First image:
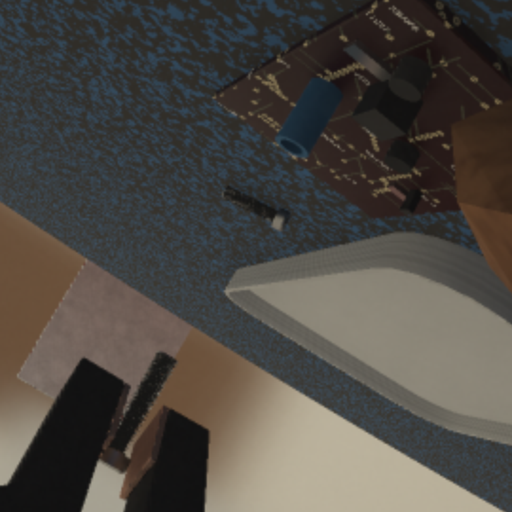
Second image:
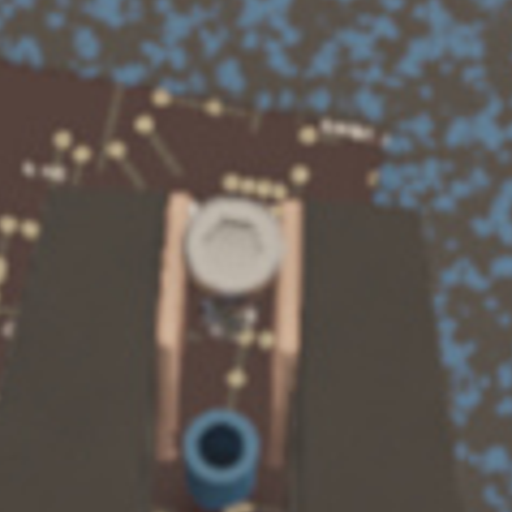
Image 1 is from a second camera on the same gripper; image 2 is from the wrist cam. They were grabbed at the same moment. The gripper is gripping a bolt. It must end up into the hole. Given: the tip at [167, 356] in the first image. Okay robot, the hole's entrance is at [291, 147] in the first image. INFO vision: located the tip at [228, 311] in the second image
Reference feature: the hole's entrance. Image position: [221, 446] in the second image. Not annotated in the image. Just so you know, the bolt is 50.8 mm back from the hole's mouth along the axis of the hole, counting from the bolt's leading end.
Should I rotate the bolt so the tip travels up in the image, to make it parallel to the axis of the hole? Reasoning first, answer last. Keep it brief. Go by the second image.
Tip at [228, 311]
20 mm back along its center line: [232, 259]
If it were straight, that would be at [232, 234]
The difference has a component of 25.3 px down in the image
At about 12.43 px/mm, that's 25.3 / 12.43 = 2.0 mm
Its tail end leans asin(2.0 / 20) = 6° that way, so its tip points up in the image
Answer: no
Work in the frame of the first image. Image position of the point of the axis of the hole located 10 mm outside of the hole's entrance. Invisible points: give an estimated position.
[268, 185]
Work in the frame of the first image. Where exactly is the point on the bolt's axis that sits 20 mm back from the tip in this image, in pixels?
[118, 444]
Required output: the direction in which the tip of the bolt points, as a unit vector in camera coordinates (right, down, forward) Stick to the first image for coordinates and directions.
[0.45, -0.83, 0.33]
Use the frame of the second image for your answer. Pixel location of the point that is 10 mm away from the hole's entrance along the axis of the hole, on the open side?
[222, 424]
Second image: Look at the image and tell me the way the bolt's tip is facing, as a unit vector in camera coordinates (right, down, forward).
[-0.01, 0.22, 0.98]
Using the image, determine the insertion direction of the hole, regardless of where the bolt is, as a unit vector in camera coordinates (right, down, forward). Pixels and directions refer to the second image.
[-0.01, 0.32, 0.95]
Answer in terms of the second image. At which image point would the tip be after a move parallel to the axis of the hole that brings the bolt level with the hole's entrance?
[221, 446]
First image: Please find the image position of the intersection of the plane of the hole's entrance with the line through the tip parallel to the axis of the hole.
[291, 147]
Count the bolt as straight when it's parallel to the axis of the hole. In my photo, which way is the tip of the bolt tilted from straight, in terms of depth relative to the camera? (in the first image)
Away from the camera
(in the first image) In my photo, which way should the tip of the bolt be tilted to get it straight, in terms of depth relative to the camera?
Toward the camera
